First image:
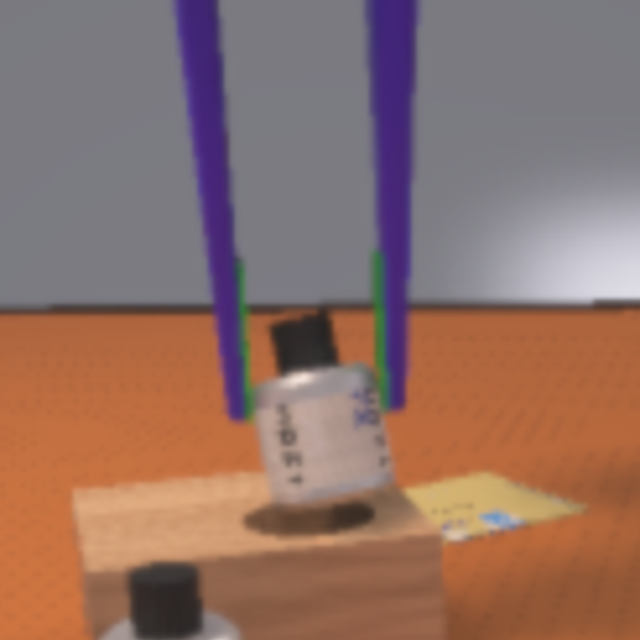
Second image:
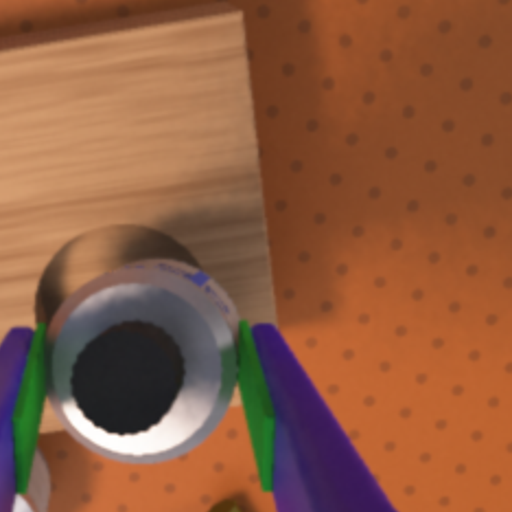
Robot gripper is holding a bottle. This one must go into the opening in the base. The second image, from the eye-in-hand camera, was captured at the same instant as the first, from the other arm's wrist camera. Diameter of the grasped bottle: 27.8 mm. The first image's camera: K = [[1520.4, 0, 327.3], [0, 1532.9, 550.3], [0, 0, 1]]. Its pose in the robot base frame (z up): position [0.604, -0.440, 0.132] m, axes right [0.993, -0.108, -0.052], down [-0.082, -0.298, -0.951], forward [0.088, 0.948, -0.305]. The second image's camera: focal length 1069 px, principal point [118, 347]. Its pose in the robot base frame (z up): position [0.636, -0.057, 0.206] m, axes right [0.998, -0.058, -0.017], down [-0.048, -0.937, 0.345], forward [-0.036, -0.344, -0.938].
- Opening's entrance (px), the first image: [308, 517]
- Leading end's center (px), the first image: [335, 500]
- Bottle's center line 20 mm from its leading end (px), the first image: [317, 411]
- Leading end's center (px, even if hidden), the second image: [159, 342]
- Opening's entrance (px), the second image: [123, 311]
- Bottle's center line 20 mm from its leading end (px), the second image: [143, 360]
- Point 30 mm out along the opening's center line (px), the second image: [120, 378]
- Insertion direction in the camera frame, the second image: [0.02, -0.35, 0.94]
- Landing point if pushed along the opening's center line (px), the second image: [159, 333]
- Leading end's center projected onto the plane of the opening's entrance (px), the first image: [336, 520]

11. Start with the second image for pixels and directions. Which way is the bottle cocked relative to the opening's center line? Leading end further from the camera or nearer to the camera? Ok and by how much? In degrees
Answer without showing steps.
12° further

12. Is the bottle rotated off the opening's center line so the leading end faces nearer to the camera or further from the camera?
Further

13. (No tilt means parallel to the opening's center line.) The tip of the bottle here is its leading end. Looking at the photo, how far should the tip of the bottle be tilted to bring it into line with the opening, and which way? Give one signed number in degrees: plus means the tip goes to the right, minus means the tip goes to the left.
-8°

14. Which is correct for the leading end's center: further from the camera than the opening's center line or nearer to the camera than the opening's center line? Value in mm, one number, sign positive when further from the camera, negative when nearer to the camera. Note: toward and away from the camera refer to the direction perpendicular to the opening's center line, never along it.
4

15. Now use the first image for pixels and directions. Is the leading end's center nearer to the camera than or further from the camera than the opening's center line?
Nearer

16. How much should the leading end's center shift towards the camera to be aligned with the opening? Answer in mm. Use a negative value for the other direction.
-4
